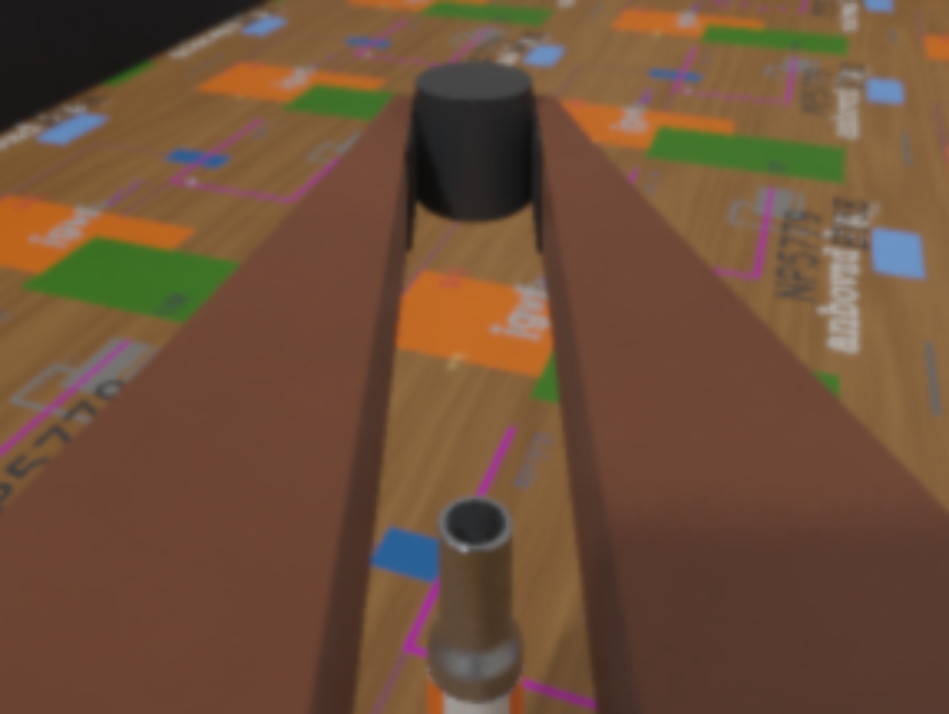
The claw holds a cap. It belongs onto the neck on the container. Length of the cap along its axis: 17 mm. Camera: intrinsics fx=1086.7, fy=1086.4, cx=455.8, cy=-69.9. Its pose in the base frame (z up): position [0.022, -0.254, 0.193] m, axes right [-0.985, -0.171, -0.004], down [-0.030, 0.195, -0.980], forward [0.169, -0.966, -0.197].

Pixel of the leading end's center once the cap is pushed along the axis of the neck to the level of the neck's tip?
[474, 518]
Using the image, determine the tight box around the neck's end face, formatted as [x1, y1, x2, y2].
[437, 495, 512, 550]
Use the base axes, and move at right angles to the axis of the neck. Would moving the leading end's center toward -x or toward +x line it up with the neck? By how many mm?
0.2 mm -x
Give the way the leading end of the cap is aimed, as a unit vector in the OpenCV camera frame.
[0.00, 0.98, 0.20]
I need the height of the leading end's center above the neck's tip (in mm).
51.7
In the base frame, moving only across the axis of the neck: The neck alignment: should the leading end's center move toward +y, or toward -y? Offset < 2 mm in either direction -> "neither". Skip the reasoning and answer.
neither
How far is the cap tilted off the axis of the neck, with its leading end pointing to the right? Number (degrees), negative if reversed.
0
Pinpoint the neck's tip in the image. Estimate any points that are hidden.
[475, 521]
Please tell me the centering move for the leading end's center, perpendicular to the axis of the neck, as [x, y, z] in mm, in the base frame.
[-0.2, 0.7, 0.0]
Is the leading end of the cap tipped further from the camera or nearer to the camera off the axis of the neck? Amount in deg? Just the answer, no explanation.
0 degrees
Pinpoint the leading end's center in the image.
[474, 197]
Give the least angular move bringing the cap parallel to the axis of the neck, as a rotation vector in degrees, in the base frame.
[0, 0, 0]
